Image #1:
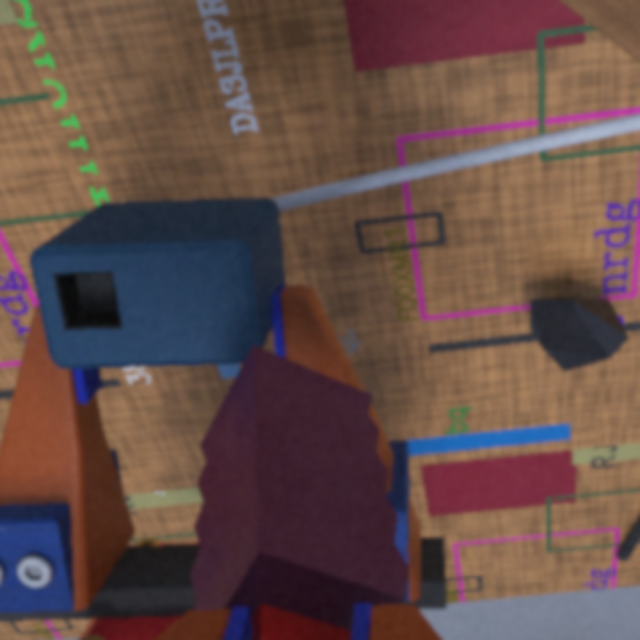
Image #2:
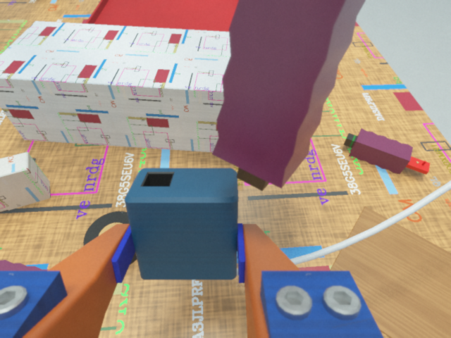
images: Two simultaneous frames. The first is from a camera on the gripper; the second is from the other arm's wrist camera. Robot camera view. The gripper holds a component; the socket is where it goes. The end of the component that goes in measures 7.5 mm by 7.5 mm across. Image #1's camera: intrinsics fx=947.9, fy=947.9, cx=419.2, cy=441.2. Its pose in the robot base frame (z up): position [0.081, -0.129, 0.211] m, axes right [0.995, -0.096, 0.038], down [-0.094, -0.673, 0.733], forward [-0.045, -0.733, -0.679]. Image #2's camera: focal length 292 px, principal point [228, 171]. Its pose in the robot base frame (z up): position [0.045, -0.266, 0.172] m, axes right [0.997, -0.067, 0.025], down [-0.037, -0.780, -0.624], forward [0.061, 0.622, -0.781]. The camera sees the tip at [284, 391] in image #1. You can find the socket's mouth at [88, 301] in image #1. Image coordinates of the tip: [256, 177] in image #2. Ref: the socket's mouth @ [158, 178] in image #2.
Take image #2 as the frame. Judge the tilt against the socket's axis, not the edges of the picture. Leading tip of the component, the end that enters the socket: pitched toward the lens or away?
Away

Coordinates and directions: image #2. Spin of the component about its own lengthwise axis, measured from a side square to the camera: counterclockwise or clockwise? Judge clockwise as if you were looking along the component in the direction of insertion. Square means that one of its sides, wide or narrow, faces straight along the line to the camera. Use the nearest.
clockwise

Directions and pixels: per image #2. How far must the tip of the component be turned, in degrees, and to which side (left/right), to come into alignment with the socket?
7 degrees, right

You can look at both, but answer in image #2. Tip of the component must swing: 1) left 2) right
2

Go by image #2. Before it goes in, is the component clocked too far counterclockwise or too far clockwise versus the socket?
clockwise

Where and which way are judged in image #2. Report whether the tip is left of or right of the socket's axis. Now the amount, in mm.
26.9 mm right

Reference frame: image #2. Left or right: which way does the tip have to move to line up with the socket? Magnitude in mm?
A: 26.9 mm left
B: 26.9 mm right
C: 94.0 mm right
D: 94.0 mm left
A

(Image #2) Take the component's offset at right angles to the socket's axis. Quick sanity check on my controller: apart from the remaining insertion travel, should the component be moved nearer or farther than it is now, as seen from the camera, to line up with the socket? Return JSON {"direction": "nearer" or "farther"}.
{"direction": "farther"}

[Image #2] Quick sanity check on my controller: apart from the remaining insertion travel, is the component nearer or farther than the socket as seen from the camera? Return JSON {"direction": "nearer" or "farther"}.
{"direction": "nearer"}

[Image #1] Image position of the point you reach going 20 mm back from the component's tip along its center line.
[289, 473]

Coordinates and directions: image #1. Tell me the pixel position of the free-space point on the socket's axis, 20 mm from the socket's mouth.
[38, 348]

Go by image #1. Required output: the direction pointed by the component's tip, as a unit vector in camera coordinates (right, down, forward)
[-0.15, -0.56, 0.82]

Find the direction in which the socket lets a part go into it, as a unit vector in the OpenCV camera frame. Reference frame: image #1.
[0.00, -0.43, 0.90]

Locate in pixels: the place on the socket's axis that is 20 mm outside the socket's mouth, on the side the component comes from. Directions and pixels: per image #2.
[149, 115]

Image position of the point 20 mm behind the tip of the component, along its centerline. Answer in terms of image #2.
[275, 105]

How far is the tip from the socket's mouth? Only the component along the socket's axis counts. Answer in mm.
7.6 mm

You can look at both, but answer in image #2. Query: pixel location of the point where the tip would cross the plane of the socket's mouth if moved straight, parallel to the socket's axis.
[254, 202]

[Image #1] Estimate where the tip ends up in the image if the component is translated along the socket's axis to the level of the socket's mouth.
[290, 372]

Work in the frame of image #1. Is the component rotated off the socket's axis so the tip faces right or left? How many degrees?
9 deg left

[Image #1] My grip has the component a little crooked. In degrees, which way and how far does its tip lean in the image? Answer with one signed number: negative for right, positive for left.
9°

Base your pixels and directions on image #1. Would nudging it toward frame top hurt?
No

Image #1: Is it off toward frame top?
No
